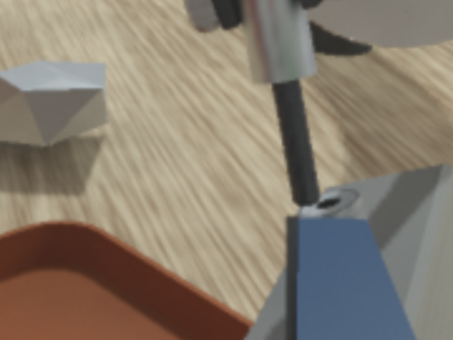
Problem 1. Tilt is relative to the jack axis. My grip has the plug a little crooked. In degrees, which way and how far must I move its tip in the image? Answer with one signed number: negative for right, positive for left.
-7°
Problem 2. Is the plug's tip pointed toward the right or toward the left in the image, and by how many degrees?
Toward the left, 7°
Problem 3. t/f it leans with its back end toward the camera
false
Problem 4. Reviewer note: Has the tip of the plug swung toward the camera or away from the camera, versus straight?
The tip has swung 5° toward the camera.
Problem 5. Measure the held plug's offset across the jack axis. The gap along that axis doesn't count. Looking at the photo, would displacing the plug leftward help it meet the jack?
No
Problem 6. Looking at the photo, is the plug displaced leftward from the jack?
Yes
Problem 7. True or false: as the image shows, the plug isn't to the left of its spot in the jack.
False
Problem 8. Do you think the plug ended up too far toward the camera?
Yes
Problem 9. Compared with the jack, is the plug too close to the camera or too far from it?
Too close
